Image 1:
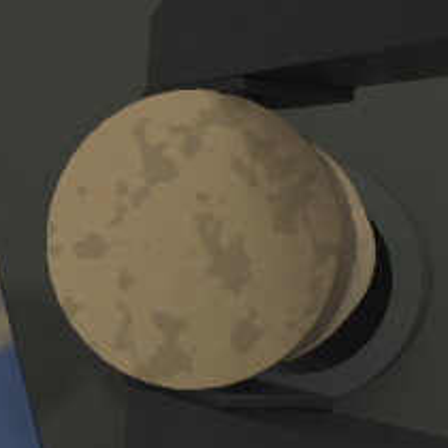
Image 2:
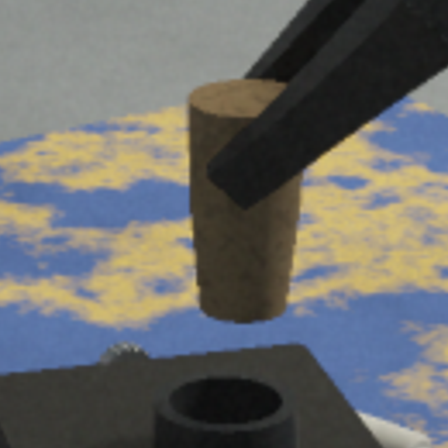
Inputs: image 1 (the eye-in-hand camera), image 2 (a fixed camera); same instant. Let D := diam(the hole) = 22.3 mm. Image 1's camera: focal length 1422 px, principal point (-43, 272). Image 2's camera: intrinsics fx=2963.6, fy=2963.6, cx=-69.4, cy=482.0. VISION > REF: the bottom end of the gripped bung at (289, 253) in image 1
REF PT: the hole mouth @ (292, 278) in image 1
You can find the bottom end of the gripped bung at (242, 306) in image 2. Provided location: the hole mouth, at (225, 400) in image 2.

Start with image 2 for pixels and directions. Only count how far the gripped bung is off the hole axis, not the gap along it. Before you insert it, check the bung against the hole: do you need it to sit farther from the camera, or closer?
Closer
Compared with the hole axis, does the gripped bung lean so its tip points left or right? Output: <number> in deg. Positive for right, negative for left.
0.0
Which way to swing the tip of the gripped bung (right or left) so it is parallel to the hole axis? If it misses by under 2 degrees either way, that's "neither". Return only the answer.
neither
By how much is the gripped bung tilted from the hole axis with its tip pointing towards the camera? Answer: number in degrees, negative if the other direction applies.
0.8
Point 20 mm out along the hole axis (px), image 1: (257, 279)
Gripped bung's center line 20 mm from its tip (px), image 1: (249, 248)
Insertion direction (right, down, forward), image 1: [0.40, 0.00, 0.92]
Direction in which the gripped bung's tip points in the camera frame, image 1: [0.40, 0.01, 0.92]
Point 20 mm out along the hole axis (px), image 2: (227, 307)
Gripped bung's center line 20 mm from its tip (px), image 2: (244, 210)
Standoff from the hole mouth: 19 mm
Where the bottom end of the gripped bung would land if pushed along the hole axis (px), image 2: (241, 394)
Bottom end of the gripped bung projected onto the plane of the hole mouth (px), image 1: (319, 255)
